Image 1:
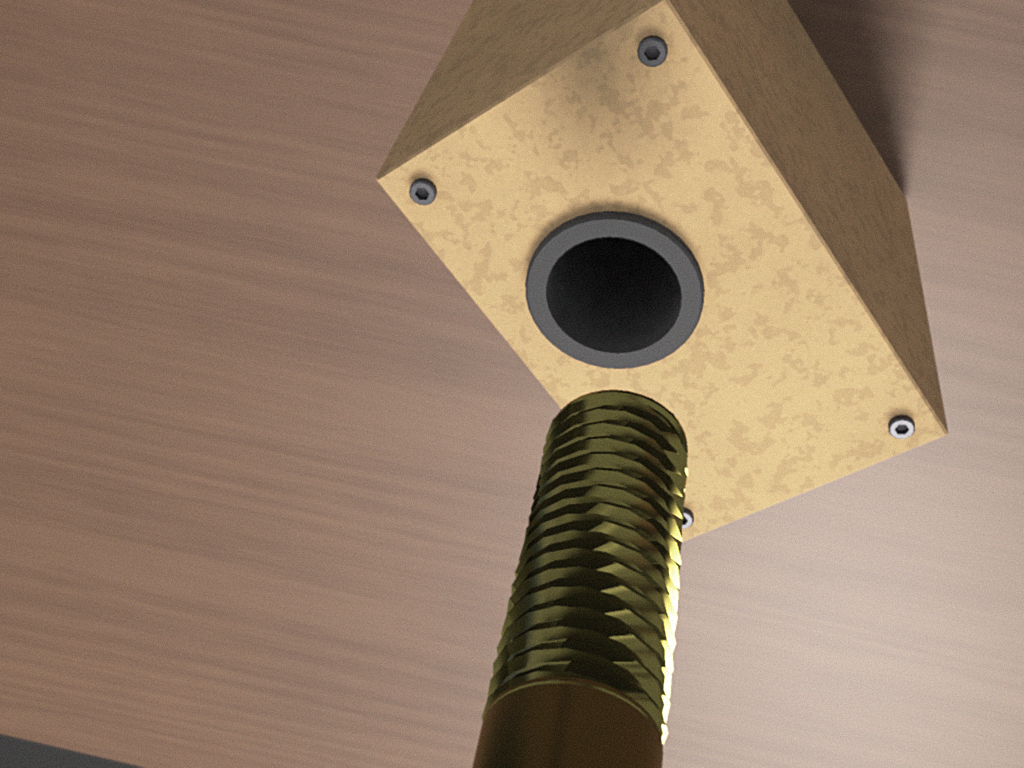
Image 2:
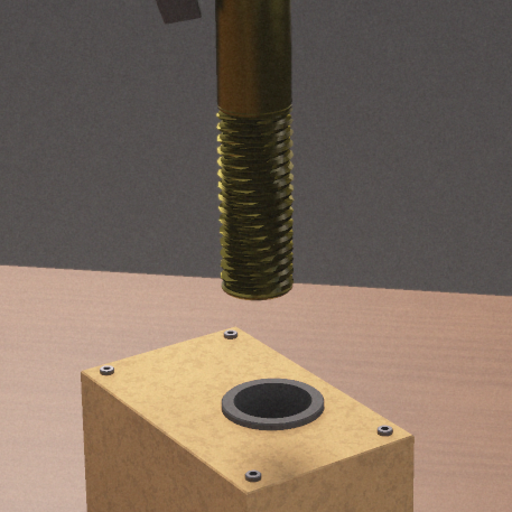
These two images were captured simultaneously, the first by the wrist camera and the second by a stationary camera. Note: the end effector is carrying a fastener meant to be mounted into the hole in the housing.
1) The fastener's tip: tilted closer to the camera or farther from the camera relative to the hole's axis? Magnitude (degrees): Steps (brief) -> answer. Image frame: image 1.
If it were straight, the fastener would be seen about 39° from end-on
It's seen about 39° from end-on
Its tail end leans 39 - 39 = 0°
Answer: 0 deg
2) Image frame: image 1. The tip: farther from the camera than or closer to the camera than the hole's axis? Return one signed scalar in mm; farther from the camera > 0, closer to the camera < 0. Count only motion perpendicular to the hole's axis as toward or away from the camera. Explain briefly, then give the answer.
Image 1: tip at (618, 443), hole at (613, 296)
Image 2: tip at (257, 287), hole at (272, 400)
Let g be the gap along the axis, d the offset away from image 1's camera, and s the offset to the right in image 1
s ≈ 4.4 mm
In image 1 it looks 19.7 mm out along the axis: 0.53 g + 0.85 d - 0.02 s = 19.7
In image 2 it looks 29.9 mm out along the axis: 0.89 g + 0.44 d + 0.06 s = 29.9
Solving: g = 31.5 mm, d = 3.6 mm
Answer: +3.6
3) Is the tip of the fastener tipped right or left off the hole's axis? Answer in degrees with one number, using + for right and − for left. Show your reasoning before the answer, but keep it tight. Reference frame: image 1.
Tip at (618, 443)
50 mm back along its center line: (573, 733)
If it were straight, that would be at (572, 732)
The difference has a component of 0.7 px right
At about 9.42 px/mm, that's 0.7 / 9.42 = 0.1 mm
Its tail end leans asin(0.1 / 50) = 0° that way
Answer: 0
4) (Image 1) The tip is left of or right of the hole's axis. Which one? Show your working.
Tip at (618, 443), hole at (613, 296)
Gap along the axis ≈ 31.3 mm
Pushed straight in, it lands at (637, 321)
Its miss has a component of 28.0 px right
Scale that way ≈ 6.41 px/mm
Offset = 28.0 / 6.41 = 4.4 mm
Answer: right
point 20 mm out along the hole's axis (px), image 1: (599, 369)
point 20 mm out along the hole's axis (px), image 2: (272, 332)
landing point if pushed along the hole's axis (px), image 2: (258, 393)
